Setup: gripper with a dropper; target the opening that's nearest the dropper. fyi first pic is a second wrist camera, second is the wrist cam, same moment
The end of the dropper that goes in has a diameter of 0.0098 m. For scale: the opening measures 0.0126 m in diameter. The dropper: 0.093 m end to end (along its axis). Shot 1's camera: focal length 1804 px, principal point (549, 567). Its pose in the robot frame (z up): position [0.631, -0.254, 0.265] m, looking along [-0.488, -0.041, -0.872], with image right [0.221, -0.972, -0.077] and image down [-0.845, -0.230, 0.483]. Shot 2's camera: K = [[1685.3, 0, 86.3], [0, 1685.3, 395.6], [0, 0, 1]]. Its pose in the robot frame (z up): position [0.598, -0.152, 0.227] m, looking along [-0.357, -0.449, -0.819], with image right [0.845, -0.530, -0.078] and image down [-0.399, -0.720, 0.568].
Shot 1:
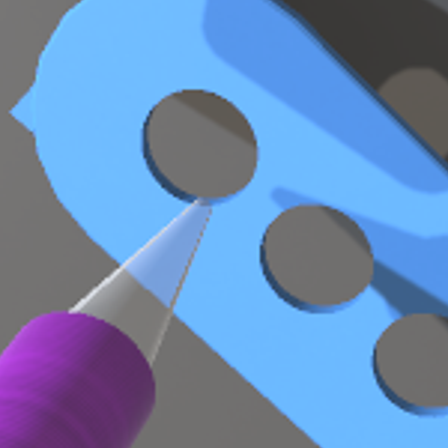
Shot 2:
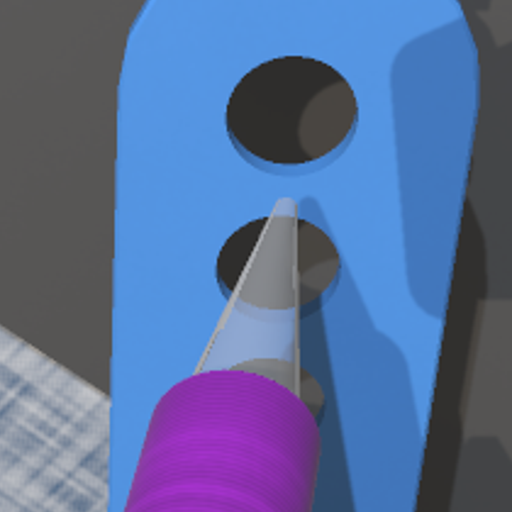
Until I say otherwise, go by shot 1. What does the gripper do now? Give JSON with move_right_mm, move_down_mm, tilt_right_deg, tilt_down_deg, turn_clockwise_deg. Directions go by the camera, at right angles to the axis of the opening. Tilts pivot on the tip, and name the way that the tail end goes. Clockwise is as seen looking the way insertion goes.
{"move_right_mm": -2.6, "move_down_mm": -3.2, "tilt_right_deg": 4, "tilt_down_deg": -7, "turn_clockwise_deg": 0}
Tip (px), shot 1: (202, 207)
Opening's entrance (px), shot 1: (199, 148)
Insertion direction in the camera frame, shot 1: [0.08, -0.48, 0.87]
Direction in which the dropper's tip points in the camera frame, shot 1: [0.14, -0.58, 0.80]
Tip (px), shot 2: (286, 206)
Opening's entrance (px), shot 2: (291, 117)
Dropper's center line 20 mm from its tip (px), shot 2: (259, 327)
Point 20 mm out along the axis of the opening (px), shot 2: (296, 218)
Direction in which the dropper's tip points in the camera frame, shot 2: [0.20, -0.59, 0.78]
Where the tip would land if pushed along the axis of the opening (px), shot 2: (284, 156)
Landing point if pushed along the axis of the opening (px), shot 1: (226, 178)
